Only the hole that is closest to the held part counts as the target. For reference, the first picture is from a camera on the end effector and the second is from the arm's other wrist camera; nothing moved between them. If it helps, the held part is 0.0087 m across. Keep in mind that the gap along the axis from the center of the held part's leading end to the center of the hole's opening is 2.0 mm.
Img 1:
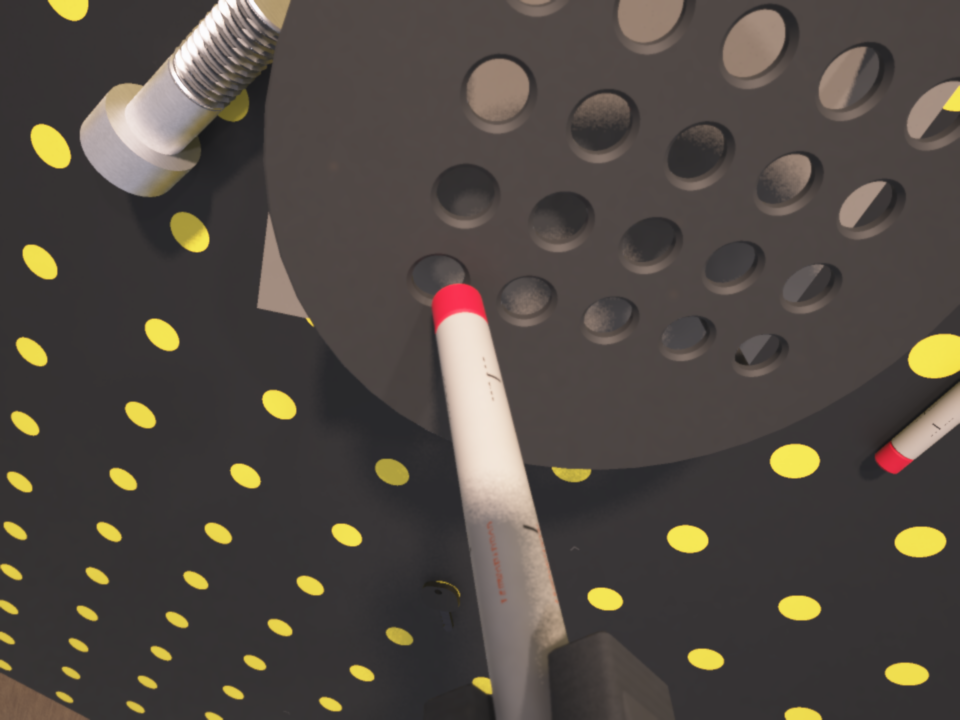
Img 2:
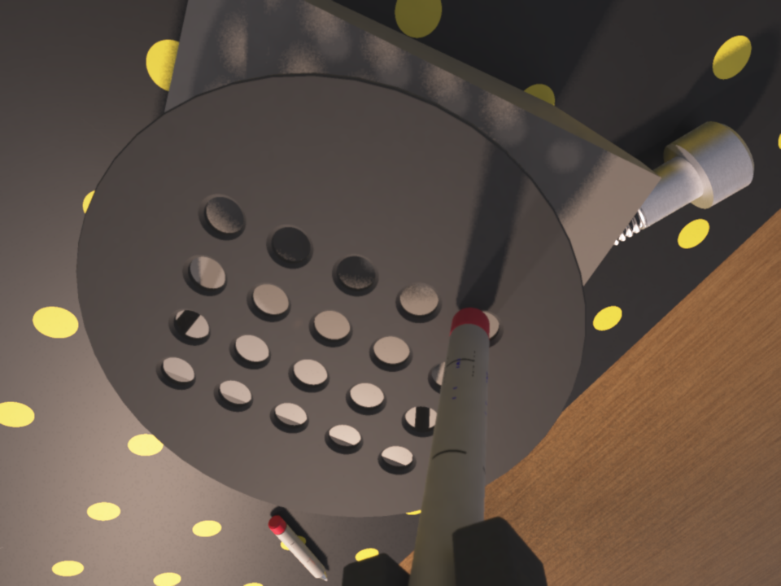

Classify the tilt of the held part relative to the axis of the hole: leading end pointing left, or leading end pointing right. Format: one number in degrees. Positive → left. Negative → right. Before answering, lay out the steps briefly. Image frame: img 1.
Leading end at (456, 301)
50 mm back along its center line: (509, 559)
If it were straight, that would be at (468, 554)
The difference has a component of 41.3 px right
At about 8.67 px/mm, that's 41.3 / 8.67 = 4.8 mm
Its tail end leans asin(4.8 / 50) = 6° that way, so its leading end points left
So: 6

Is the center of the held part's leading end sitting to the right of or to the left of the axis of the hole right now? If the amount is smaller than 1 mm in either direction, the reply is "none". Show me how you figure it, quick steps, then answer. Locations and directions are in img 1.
Leading end at (456, 301), hole at (438, 281)
Gap along the axis ≈ 2.0 mm
Pushed straight in, it lands at (455, 294)
Its miss has a component of 16.9 px right
Scale that way ≈ 5.77 px/mm
Offset = 16.9 / 5.77 = 2.9 mm
So: Right

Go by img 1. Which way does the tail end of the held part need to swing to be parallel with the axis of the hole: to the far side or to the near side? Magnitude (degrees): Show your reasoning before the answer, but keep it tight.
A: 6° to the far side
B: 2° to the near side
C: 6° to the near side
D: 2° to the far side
Leading end at (456, 301)
50 mm back along its center line: (509, 559)
If it were straight, that would be at (468, 554)
The difference has a component of 8.9 px to the far side
At about 4.91 px/mm, that's 8.9 / 4.91 = 1.8 mm
Its tail end leans asin(1.8 / 50) = 2° that way, so its leading end points to the near side
So: B

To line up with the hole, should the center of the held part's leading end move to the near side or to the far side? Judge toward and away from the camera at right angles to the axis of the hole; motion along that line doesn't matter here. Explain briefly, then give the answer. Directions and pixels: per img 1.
Img 1: leading end at (456, 301), hole at (438, 281)
Img 2: leading end at (470, 322), hole at (480, 330)
Let g be the gap along the axis, d the offset away from img 1's camera, and s the offset to the right in img 1
s ≈ 2.9 mm
In img 1 it looks 3.5 mm out along the axis: 0.55 g + 0.83 d - 0.02 s = 3.5
In img 2 it looks -2.0 mm out along the axis: 0.53 g - 0.81 d - 0.24 s = -2.0
Solving: g = 2.0 mm, d = 2.9 mm
So: Near side
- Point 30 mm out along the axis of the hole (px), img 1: (440, 402)
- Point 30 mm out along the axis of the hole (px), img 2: (489, 414)
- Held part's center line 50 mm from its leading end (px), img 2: (455, 481)
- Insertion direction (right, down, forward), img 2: [0.09, -0.47, 0.88]
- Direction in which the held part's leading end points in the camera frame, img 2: [0.18, -0.42, 0.89]
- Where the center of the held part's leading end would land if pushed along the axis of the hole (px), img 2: (470, 318)

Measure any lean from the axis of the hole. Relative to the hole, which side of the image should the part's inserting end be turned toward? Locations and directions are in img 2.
Left

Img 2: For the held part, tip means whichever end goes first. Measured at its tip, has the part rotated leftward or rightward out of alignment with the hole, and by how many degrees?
Rightward, 5°
